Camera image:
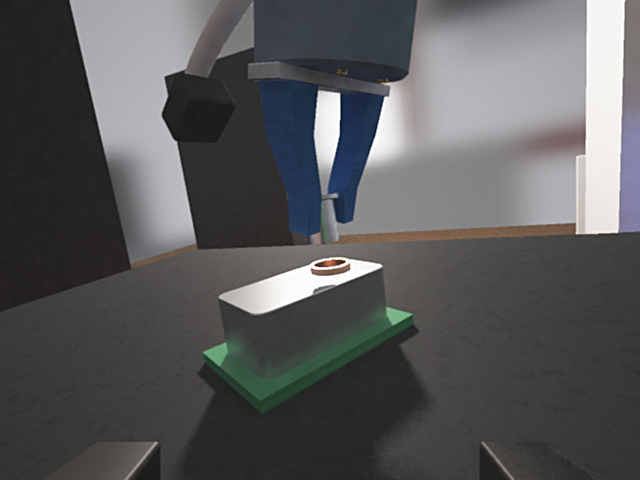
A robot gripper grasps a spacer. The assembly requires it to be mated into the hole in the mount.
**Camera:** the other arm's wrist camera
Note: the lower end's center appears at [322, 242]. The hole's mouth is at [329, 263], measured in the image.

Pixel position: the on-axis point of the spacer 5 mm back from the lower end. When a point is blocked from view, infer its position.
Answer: [321, 233]
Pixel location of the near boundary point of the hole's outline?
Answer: [330, 267]
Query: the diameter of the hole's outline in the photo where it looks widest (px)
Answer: 34
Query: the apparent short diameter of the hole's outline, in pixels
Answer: 8
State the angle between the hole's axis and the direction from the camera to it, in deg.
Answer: 76
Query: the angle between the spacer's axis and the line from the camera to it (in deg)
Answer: 85
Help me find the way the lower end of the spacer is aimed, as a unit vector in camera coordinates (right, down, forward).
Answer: [0.15, 0.99, 0.09]
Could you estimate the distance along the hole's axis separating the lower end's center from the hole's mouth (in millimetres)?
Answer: 13.7
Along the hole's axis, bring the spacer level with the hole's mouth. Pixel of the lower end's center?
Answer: [325, 266]
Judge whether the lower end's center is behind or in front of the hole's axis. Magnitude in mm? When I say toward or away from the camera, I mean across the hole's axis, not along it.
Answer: Unclear from this view: probably between 11.0 mm in front and 0.0 mm. A closer look or another angle would help.
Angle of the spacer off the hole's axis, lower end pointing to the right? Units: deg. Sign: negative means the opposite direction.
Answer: +1
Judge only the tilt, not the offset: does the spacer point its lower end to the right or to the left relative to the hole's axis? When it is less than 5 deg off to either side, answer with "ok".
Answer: ok
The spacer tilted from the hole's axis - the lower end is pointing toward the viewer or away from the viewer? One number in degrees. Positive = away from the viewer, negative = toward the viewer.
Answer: -5
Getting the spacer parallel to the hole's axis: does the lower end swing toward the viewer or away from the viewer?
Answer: away
